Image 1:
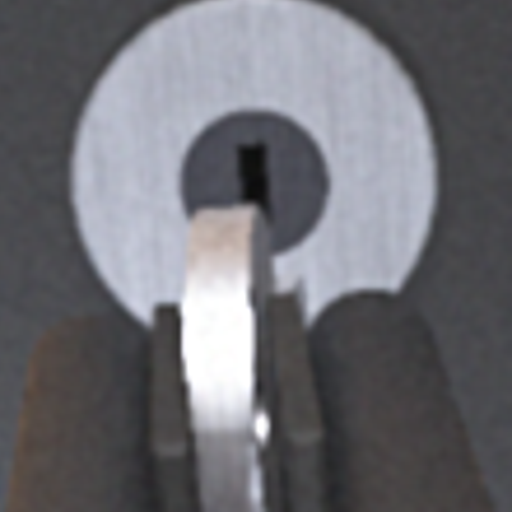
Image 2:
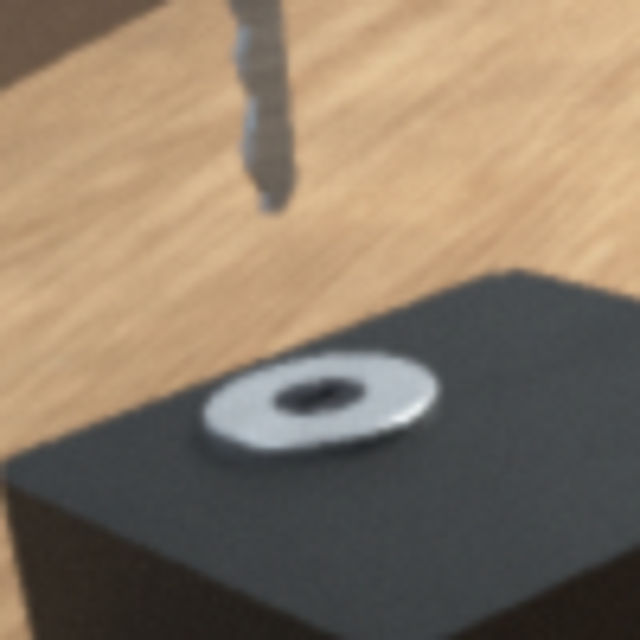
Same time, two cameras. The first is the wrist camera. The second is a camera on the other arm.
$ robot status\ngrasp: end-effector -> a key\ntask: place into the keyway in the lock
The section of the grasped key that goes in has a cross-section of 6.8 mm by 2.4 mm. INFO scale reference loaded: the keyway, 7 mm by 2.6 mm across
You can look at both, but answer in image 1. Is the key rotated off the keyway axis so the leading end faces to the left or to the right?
Right
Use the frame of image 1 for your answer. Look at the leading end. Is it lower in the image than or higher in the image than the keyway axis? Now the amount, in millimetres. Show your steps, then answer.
Leading end at [292, 315], keyway at [254, 185]
Gap along the axis ≈ 26.7 mm
Pushed straight in, it lands at [290, 240]
Its miss has a component of 54.8 px toward the bottom of the picture
Scale that way ≈ 11.8 px/mm
Offset = 54.8 / 11.8 = 4.6 mm
=> Lower, 4.6 mm
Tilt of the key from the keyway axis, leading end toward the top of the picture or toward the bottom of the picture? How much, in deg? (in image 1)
Down, 7°
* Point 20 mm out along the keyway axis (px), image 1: [251, 233]
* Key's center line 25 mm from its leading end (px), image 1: [263, 362]
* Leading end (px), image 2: [272, 213]
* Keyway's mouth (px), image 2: [319, 396]
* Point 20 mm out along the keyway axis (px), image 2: [298, 250]
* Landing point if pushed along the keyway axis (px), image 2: [302, 412]
